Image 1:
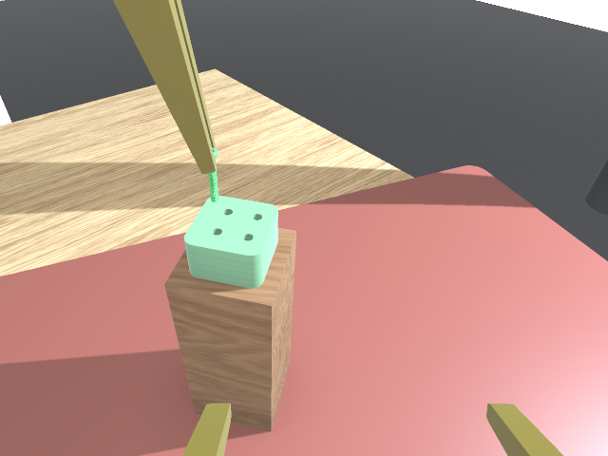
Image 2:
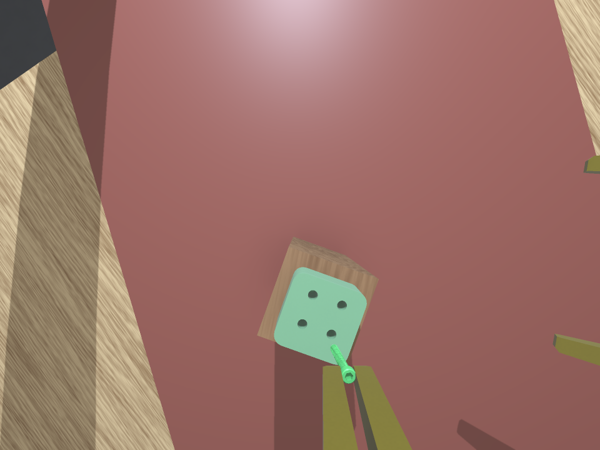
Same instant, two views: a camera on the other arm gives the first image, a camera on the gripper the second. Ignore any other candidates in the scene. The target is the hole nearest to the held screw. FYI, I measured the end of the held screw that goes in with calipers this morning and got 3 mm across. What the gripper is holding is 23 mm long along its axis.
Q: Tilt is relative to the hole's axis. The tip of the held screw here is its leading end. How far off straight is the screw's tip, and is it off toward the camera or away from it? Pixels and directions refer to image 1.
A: 5.4°, away from the camera
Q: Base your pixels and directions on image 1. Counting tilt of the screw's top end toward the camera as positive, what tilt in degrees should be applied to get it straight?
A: -5.4°
